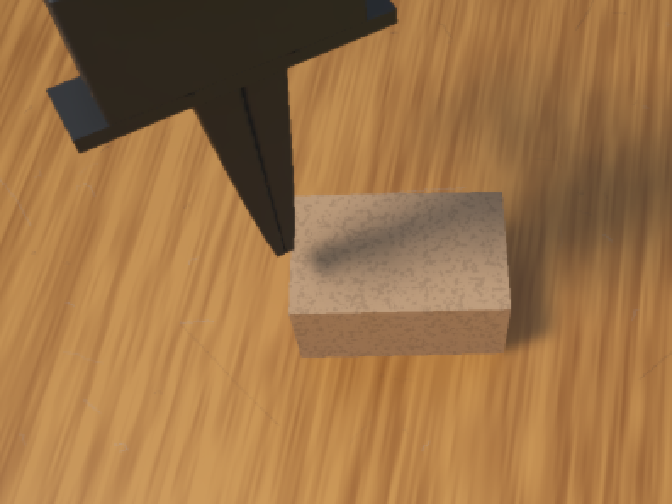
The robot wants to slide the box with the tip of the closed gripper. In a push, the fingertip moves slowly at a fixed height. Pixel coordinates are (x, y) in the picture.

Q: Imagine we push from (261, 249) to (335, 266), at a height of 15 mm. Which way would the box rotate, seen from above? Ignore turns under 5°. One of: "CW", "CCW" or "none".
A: none
